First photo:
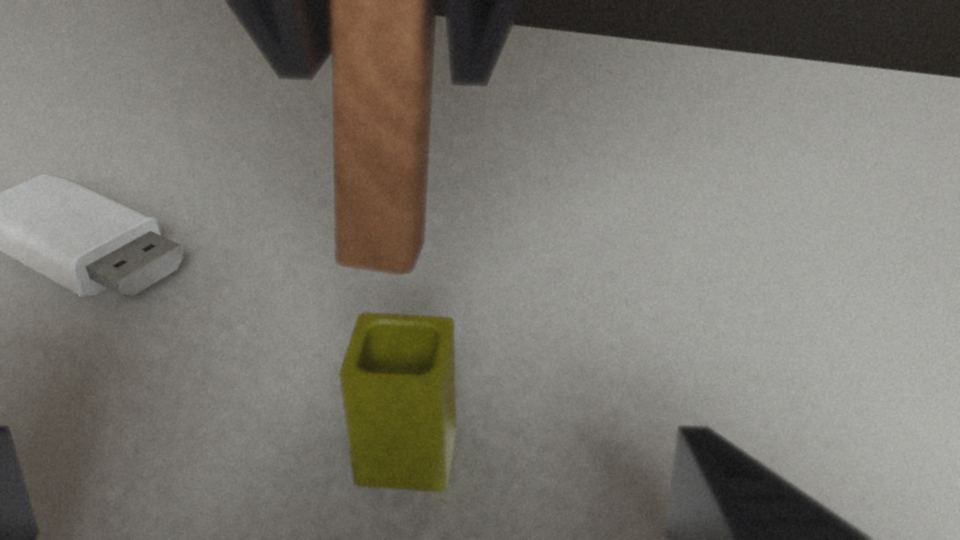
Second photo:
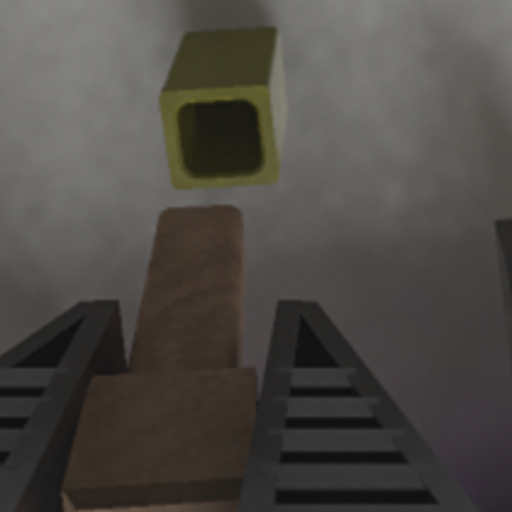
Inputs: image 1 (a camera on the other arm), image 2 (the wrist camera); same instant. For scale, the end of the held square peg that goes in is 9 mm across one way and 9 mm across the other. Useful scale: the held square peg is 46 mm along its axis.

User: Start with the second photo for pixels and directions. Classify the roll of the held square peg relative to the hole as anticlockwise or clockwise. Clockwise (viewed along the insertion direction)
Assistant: Clockwise
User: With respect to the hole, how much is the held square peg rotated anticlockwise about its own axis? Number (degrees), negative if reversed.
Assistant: -3.4
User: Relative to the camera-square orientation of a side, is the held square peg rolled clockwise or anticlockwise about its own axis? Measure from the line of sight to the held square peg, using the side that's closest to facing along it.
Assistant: Anticlockwise
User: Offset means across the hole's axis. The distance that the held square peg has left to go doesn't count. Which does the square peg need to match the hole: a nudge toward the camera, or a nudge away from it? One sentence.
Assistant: It needs a nudge toward the camera.
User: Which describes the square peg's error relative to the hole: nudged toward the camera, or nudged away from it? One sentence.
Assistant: It's nudged away from the camera.
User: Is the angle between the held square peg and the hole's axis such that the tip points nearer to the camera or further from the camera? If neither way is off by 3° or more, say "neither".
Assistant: Further
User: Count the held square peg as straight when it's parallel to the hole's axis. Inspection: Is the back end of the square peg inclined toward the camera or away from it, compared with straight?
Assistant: The back end is inclined 4.4° toward the camera.
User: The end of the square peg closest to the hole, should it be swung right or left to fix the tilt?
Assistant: It should be swung right.
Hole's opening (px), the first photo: (398, 346)
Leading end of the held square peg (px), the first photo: (381, 249)
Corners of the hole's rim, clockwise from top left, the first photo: (369, 320), (440, 324), (430, 374), (354, 369)
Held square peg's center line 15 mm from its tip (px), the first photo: (383, 129)
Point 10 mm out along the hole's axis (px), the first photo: (394, 285)
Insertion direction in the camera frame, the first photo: [0.00, 0.81, 0.58]
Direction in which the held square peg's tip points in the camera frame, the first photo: [-0.08, 0.84, 0.54]
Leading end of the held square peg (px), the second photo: (202, 243)
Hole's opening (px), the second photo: (219, 138)
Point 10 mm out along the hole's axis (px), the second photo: (210, 177)
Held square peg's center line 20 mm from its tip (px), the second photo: (190, 348)
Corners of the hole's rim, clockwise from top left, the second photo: (173, 104), (256, 99), (264, 172), (184, 177)
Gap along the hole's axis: 18 mm
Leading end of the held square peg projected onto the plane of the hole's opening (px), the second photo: (219, 166)
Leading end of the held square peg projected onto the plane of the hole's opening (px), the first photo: (390, 365)
